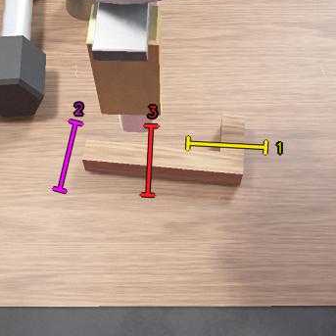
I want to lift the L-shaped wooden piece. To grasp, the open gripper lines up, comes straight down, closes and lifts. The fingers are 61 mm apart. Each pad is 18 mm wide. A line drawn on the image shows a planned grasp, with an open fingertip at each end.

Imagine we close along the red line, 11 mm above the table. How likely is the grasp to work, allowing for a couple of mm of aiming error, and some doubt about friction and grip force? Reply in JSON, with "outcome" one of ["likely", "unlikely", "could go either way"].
{"outcome": "likely"}
